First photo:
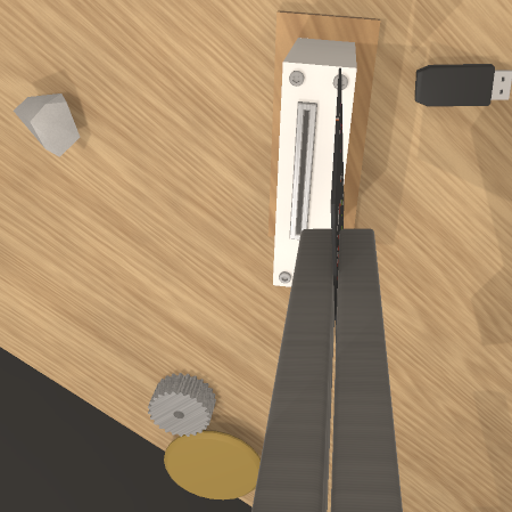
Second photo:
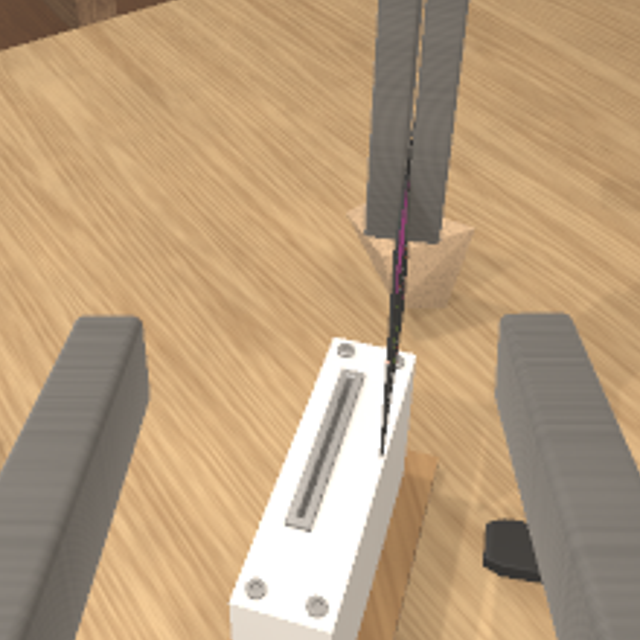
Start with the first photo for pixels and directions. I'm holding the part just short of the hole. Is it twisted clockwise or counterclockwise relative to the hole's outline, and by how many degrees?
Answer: Counterclockwise, 6.7 degrees.
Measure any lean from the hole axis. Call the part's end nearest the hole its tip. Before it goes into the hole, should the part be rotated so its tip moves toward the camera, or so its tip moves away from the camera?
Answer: It should be rotated so its tip moves away from the camera.
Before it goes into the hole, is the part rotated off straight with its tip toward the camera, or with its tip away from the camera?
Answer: It's rotated with its tip toward the camera.
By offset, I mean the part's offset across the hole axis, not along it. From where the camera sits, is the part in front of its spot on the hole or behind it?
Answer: in front
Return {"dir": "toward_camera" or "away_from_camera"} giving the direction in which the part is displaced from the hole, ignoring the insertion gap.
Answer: {"dir": "toward_camera"}
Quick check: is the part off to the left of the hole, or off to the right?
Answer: It's off to the right.
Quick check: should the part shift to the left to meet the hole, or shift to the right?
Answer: It should shift to the left.
